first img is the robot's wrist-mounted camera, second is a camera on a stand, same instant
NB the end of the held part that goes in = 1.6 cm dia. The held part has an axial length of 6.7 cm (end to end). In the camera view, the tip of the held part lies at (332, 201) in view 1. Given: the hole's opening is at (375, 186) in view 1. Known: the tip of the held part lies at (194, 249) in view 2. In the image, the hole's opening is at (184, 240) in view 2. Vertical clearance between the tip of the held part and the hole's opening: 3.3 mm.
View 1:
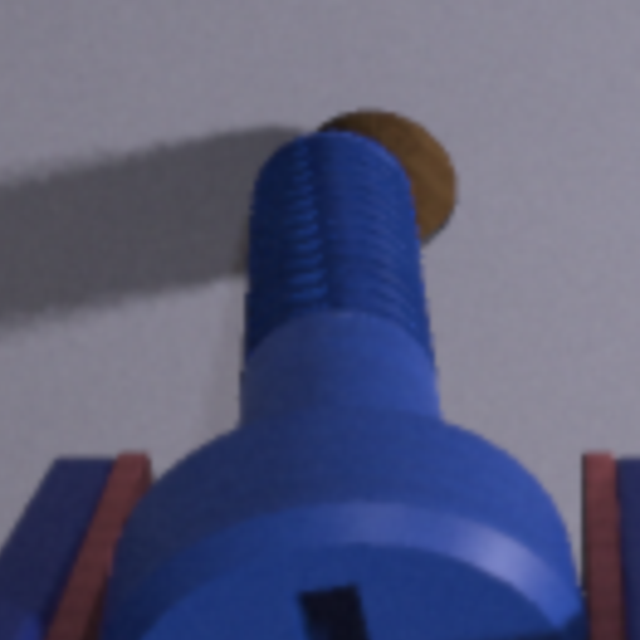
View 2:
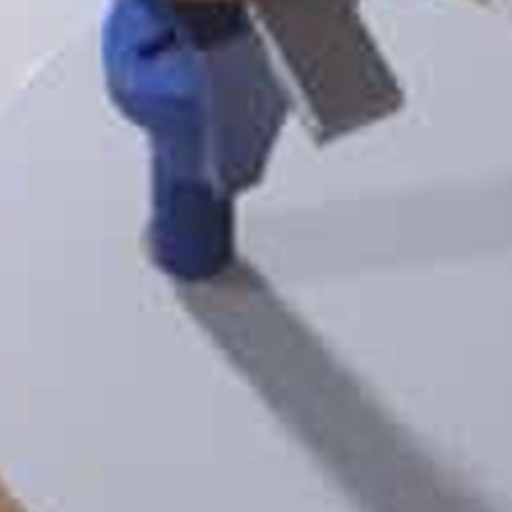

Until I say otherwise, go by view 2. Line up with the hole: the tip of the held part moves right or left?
left
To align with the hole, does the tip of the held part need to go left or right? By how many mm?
left, 2.0 mm
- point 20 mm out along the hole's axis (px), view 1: (354, 290)
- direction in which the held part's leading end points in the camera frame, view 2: [0.09, 0.43, 0.90]
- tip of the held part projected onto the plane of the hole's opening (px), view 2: (193, 257)
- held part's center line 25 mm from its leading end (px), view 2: (192, 172)
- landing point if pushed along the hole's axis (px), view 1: (336, 186)
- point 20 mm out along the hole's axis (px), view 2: (189, 190)
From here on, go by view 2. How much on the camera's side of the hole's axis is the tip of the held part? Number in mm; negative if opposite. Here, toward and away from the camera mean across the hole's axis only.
3.4
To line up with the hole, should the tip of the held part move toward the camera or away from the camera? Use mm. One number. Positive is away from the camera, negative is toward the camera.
3.4
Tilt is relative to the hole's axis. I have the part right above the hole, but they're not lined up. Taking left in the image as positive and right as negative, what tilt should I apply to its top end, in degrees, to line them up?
-3.9°
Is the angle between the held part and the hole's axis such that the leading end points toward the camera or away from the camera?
toward
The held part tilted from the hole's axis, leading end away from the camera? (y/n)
no
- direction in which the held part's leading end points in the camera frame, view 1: [-0.13, -0.59, 0.80]
